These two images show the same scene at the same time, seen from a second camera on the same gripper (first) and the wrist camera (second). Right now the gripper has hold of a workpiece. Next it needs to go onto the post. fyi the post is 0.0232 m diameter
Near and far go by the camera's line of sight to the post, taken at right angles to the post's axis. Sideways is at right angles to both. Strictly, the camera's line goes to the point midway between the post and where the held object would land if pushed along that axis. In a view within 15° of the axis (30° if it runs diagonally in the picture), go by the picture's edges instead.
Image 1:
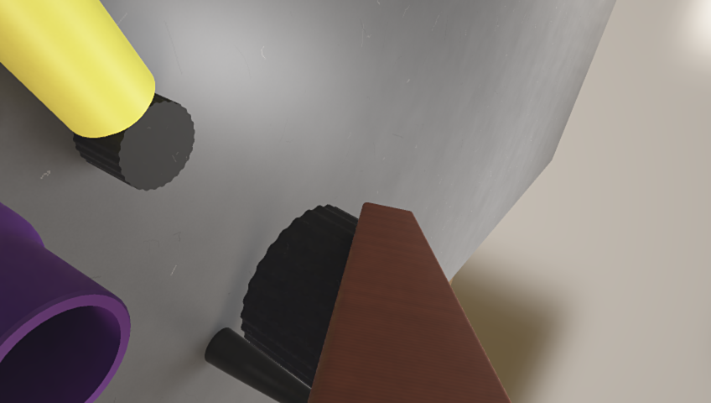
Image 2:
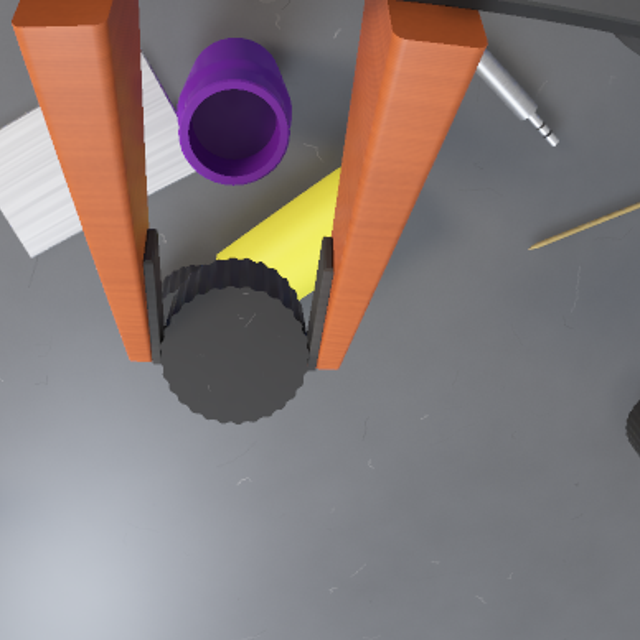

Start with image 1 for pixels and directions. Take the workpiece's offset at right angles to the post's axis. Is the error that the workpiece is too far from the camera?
Yes
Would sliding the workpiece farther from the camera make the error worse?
Yes
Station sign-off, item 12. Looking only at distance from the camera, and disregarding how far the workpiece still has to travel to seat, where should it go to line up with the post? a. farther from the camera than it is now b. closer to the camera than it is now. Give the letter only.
b
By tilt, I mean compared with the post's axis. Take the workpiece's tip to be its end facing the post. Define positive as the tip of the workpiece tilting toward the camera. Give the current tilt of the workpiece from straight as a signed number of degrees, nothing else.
-2
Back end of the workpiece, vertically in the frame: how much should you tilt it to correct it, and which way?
3°, up
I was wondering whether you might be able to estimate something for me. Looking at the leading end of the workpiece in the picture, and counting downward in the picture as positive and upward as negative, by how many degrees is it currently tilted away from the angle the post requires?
-3°
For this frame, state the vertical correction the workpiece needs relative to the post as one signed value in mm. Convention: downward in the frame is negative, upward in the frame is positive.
-30.3 mm
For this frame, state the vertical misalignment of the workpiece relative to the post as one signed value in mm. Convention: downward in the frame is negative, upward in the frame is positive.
+30.3 mm
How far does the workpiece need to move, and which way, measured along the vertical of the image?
30.3 mm toward the bottom
